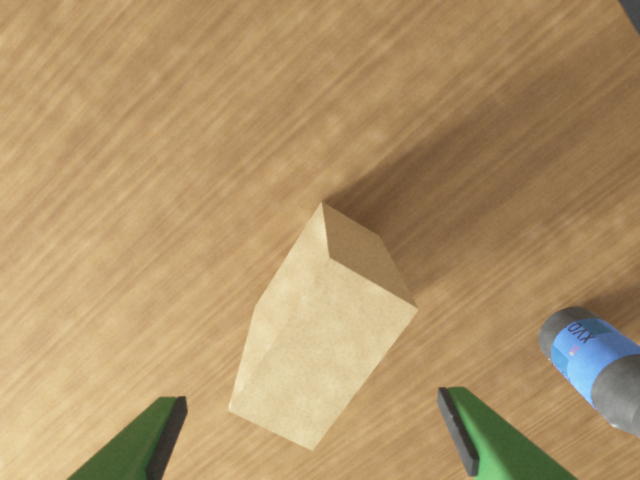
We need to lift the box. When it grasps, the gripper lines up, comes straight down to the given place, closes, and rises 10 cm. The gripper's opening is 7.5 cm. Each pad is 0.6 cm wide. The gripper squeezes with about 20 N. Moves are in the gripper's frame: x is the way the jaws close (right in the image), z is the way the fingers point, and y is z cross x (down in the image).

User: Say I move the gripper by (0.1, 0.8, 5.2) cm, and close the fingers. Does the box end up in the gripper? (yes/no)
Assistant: yes

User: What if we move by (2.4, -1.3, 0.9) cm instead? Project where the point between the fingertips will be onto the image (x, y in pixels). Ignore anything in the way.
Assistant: (389, 343)

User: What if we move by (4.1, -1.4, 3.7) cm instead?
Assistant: (419, 299)

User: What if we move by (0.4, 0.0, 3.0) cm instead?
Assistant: (324, 345)

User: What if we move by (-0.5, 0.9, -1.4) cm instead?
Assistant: (295, 461)

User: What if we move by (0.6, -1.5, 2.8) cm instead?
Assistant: (328, 310)

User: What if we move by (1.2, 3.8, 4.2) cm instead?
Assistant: (341, 408)

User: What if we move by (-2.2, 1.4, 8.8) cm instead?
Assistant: (267, 309)
